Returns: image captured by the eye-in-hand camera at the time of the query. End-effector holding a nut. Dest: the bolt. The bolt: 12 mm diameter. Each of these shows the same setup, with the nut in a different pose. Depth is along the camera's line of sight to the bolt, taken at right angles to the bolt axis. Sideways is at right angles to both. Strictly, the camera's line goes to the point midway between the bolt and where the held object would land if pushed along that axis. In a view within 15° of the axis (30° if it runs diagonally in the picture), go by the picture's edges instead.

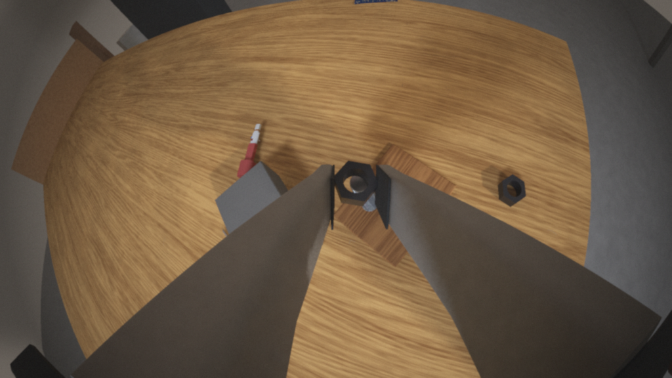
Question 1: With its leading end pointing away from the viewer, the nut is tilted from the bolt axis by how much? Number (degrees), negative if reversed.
6.9

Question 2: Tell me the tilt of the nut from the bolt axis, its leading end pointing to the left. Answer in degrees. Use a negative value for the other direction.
12.1

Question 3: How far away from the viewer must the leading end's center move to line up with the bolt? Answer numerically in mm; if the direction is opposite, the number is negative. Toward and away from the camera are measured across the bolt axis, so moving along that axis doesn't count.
3.9

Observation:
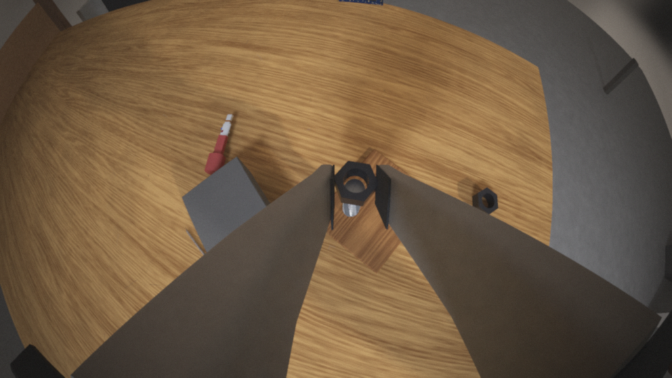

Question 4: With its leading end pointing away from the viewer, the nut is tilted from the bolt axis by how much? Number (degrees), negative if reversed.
0.1

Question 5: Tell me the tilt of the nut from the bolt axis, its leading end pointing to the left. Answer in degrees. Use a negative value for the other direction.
0.0

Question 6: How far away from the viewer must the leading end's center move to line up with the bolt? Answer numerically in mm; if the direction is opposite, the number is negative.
0.1

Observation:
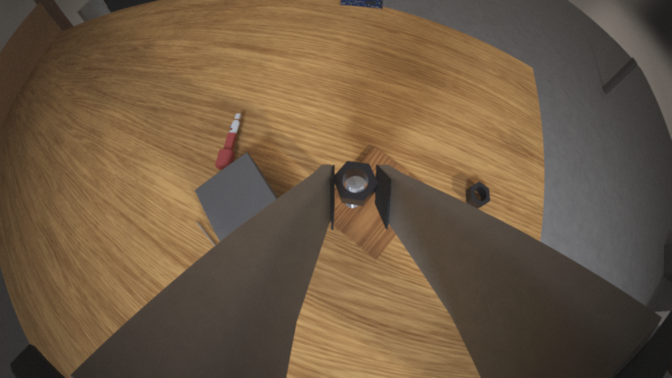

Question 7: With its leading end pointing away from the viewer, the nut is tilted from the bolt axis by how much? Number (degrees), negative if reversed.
-0.1

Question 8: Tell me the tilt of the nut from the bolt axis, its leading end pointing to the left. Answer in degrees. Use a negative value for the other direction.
-4.2

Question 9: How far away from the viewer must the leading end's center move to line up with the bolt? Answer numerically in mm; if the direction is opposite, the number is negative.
9.3

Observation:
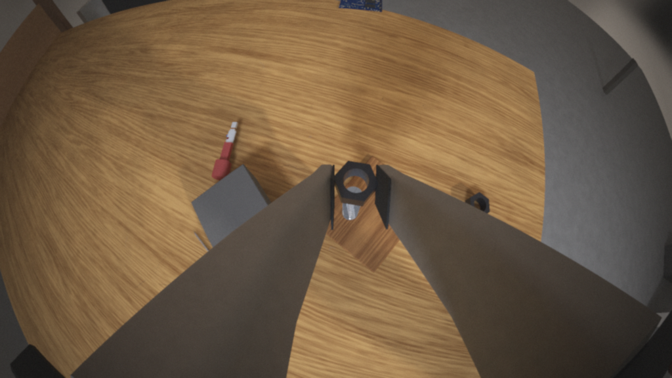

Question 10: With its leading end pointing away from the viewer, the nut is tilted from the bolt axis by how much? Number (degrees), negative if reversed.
0.0

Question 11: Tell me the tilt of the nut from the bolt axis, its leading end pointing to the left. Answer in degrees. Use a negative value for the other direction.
0.0

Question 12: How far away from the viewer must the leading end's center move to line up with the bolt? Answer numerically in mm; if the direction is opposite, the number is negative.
-0.1

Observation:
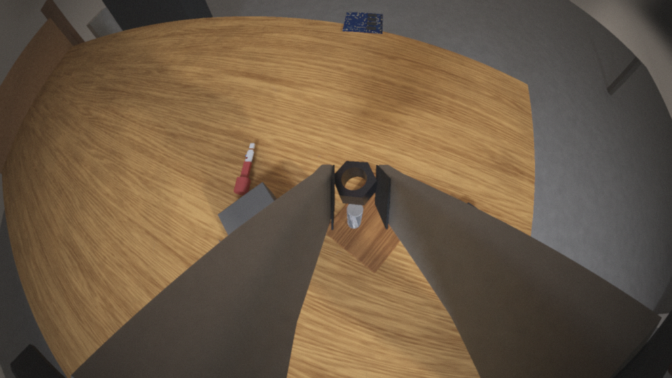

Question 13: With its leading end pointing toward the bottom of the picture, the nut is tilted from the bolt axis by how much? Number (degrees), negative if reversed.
6.0

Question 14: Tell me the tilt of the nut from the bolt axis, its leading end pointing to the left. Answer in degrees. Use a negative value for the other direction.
-8.5

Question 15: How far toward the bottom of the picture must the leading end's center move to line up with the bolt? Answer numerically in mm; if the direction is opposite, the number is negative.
-1.6
